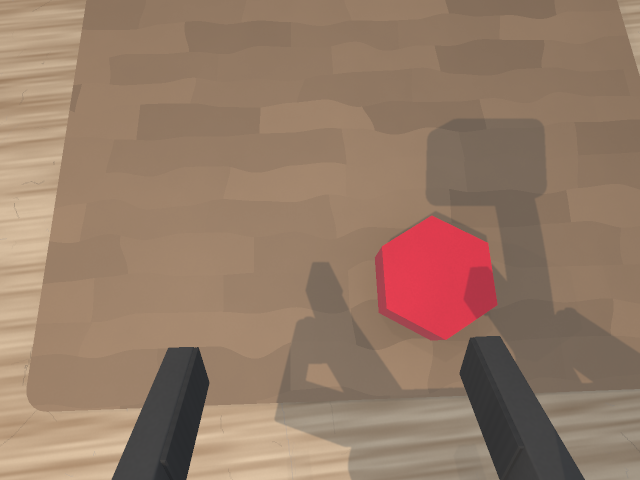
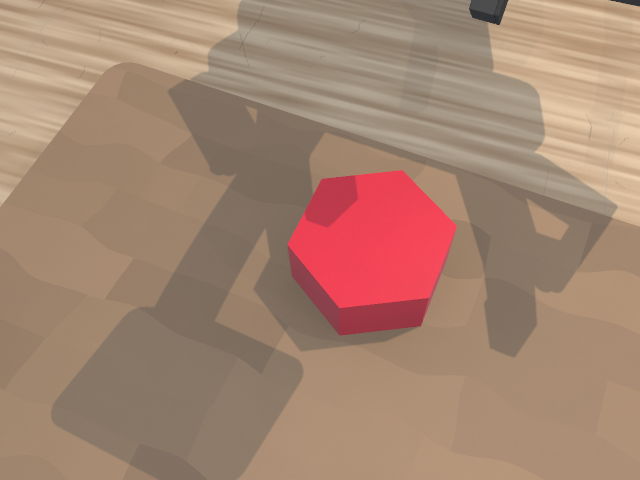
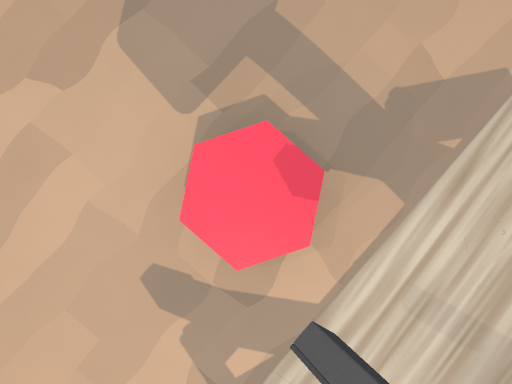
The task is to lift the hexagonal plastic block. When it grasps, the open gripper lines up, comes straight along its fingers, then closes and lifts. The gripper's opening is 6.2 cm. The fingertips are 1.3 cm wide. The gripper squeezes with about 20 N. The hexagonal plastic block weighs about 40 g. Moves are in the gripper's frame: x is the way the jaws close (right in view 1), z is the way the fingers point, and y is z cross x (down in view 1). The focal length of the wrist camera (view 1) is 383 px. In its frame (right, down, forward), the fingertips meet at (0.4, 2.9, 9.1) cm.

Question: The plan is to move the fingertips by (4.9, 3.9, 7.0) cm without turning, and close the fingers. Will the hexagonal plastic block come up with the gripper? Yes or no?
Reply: Yes

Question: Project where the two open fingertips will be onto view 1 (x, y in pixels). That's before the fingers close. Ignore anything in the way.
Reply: (364, 285) and (501, 280)

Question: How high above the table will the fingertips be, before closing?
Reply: 1.5 cm
